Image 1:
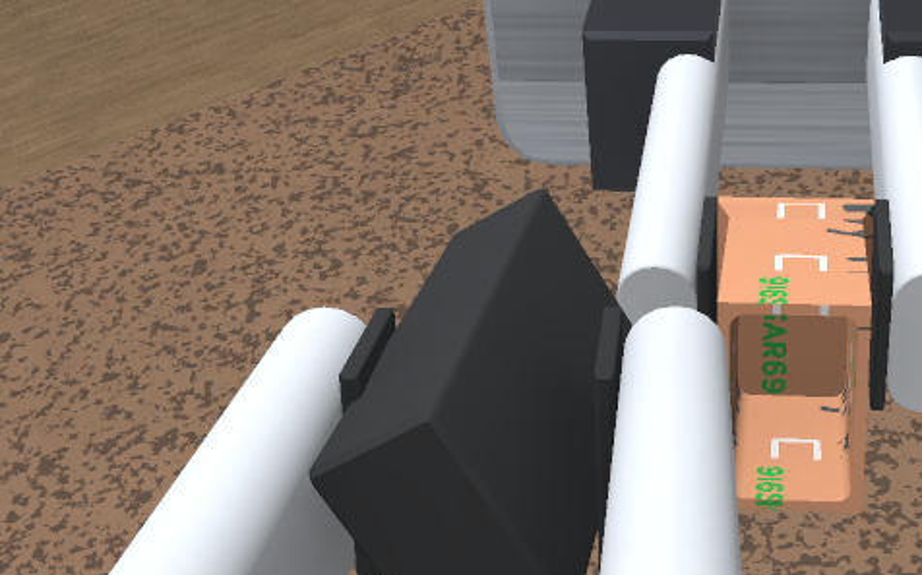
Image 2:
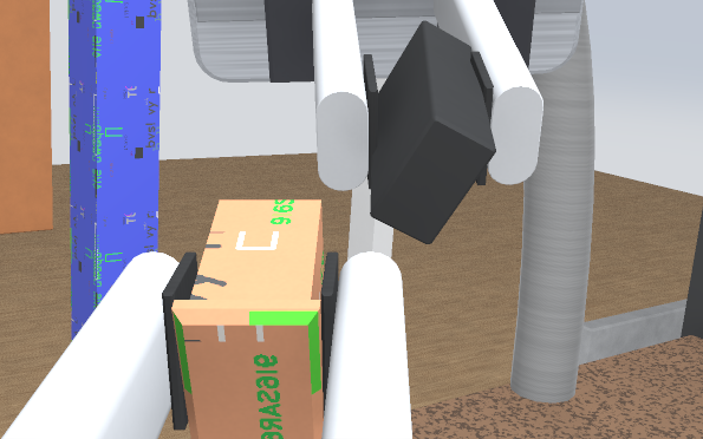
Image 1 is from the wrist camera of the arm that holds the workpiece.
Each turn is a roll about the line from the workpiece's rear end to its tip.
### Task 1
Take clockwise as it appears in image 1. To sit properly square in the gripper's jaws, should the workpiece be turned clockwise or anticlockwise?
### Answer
Clockwise
